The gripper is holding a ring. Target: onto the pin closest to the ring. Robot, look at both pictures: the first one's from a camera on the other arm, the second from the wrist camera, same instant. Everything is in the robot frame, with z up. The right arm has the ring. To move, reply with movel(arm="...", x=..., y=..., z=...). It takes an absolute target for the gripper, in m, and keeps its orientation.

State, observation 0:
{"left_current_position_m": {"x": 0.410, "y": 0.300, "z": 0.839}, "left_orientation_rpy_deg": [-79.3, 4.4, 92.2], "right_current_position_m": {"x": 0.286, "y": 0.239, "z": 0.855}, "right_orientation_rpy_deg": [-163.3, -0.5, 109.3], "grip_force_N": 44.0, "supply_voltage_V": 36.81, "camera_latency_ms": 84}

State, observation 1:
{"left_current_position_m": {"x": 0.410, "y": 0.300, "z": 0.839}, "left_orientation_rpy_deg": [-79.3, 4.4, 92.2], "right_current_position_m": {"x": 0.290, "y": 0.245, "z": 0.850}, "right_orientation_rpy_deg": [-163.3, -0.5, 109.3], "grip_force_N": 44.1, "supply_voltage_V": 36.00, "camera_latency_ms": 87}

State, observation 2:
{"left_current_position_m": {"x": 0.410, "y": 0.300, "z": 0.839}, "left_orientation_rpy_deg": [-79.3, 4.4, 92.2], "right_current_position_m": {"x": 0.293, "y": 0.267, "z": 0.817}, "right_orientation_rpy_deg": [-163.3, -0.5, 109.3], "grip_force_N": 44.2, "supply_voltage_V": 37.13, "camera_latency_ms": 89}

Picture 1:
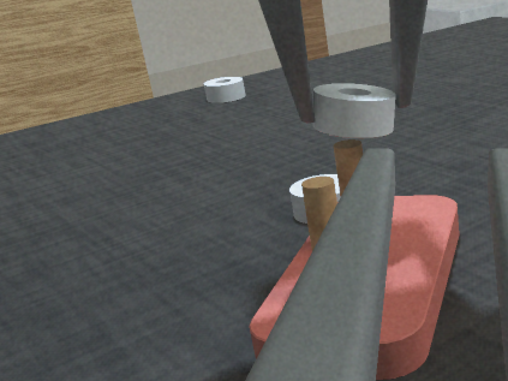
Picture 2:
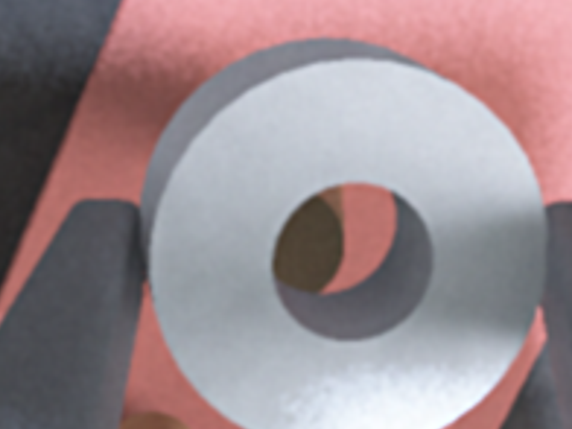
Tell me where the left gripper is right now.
{"x": 0.410, "y": 0.300, "z": 0.839}
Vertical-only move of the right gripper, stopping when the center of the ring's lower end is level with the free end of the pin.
movel(arm="right", x=0.293, y=0.267, z=0.813)
